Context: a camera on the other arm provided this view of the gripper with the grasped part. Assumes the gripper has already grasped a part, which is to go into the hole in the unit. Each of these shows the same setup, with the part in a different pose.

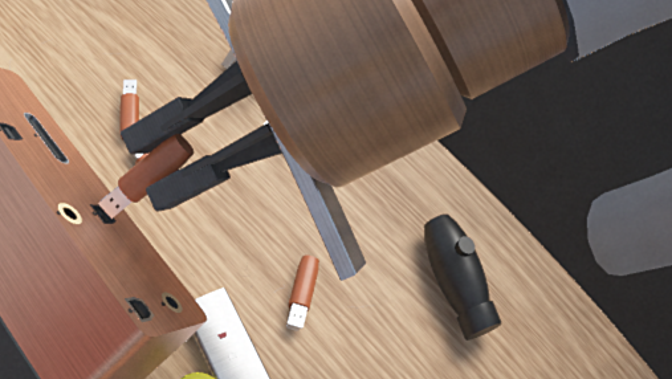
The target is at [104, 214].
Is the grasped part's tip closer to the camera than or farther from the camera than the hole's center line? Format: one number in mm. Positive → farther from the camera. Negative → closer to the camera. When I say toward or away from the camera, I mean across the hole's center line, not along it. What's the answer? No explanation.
-1.5

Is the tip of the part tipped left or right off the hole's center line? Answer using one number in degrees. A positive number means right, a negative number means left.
-8.6

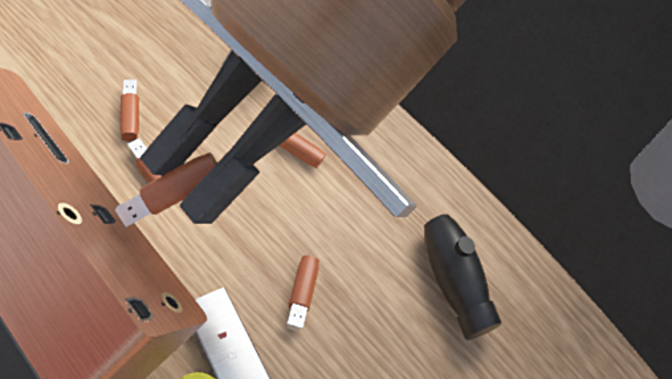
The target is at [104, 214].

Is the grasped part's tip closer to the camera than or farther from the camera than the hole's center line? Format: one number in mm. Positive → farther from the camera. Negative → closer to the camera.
-6.7

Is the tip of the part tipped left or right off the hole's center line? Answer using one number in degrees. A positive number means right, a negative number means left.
-19.0

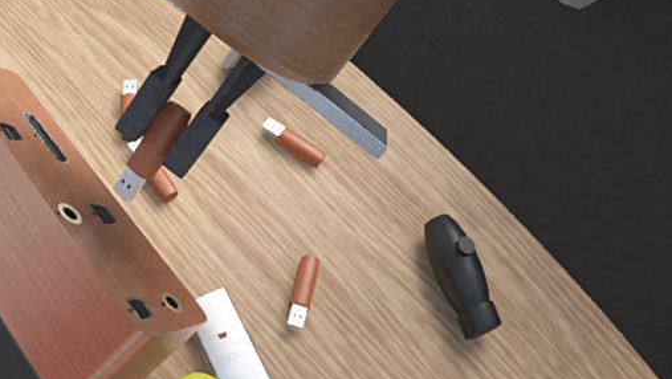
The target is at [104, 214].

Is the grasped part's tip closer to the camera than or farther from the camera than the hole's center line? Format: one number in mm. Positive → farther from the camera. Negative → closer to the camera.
2.0

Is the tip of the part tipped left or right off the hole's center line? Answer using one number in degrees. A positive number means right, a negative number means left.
7.5

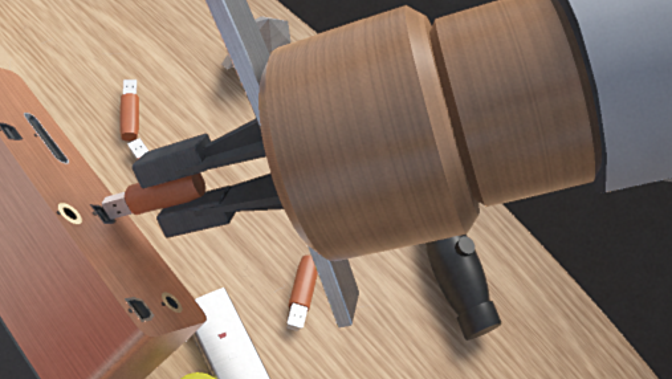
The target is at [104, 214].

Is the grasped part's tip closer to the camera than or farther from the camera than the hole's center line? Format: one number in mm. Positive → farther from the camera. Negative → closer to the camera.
2.6

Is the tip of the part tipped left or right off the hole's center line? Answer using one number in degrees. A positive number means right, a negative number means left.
-27.2
